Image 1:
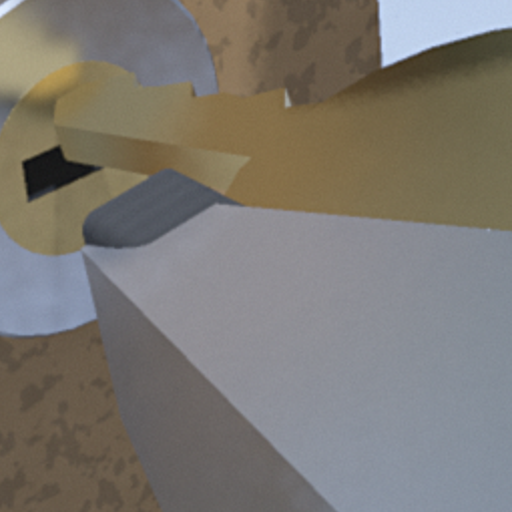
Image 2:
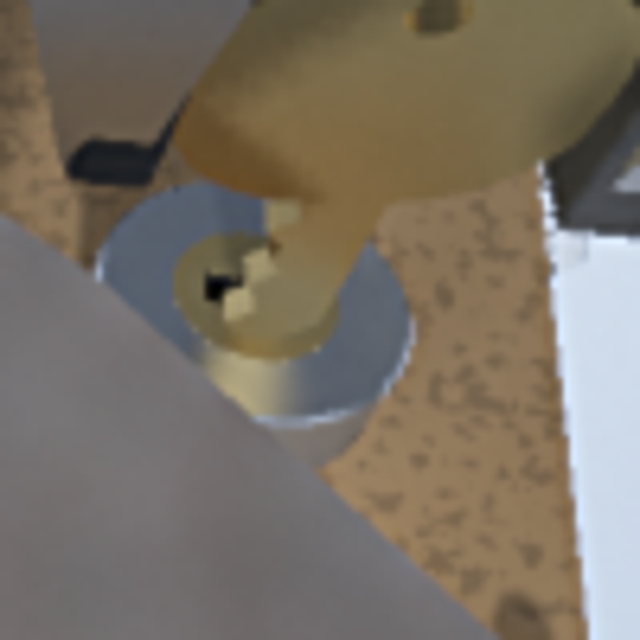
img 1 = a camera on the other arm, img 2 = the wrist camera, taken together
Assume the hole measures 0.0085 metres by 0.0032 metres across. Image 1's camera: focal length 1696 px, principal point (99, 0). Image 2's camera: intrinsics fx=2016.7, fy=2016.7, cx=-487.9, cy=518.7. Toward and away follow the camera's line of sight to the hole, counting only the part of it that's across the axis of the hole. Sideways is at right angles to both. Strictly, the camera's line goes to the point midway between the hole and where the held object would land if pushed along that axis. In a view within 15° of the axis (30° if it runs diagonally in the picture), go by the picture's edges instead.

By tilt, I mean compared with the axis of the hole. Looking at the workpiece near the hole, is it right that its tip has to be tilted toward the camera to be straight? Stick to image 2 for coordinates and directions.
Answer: Yes
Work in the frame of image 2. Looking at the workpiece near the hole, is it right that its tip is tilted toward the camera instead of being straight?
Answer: No
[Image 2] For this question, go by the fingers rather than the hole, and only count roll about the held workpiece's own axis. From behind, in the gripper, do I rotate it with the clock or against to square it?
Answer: with
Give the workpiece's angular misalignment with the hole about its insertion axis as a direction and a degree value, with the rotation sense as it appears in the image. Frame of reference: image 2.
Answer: anticlockwise 6.5 deg
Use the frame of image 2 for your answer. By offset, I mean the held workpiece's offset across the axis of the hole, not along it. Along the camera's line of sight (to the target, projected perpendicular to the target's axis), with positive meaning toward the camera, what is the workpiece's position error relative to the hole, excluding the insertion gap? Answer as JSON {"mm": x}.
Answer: {"mm": 3.8}
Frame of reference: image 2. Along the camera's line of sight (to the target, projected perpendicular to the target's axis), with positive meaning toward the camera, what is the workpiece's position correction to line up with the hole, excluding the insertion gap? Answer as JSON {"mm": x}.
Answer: {"mm": -3.8}
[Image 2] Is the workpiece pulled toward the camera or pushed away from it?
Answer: pulled
